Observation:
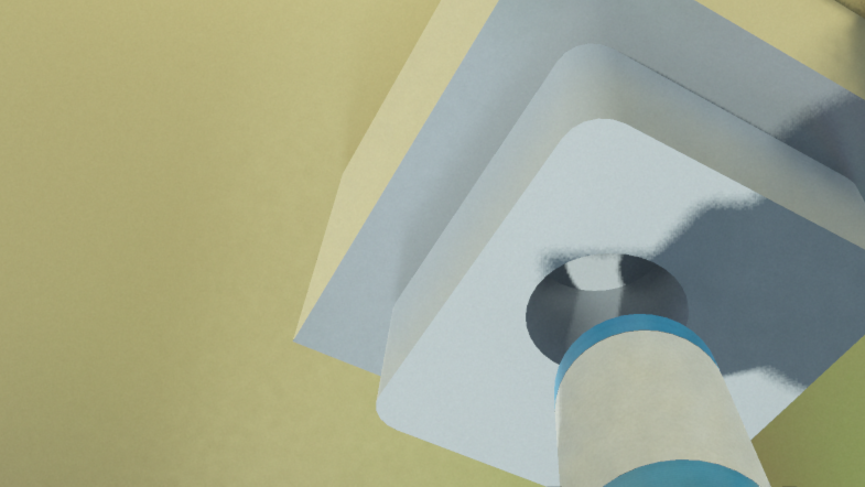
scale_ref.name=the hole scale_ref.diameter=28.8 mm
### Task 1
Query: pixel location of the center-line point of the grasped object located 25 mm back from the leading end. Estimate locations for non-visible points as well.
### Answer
(657, 473)
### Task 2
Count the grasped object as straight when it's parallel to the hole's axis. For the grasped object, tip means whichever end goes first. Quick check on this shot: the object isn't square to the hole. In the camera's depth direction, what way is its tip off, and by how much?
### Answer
Away from the camera, 18°
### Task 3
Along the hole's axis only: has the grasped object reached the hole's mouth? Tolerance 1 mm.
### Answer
No
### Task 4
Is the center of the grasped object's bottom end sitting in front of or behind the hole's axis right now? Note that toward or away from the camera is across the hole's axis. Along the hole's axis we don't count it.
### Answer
Behind
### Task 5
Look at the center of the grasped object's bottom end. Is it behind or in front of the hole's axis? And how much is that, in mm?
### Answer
Behind, 1.2 mm
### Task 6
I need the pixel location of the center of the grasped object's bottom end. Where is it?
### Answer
(635, 384)
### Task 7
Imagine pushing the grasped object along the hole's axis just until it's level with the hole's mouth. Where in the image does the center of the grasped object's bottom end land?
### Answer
(627, 320)
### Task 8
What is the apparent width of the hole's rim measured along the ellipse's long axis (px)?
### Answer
163 px
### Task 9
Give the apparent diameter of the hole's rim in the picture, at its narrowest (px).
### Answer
121 px
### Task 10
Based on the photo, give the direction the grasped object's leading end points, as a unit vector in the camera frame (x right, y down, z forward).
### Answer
[0.00, -0.28, 0.96]
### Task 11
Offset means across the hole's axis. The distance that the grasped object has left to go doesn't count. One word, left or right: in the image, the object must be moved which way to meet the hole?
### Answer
left
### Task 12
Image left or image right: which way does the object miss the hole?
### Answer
Image right
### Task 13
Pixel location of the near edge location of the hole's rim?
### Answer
(598, 254)
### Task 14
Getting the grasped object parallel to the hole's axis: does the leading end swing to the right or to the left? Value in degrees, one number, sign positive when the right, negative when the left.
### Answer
3
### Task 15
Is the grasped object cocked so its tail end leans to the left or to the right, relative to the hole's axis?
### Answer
Right
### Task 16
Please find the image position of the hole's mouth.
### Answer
(606, 317)
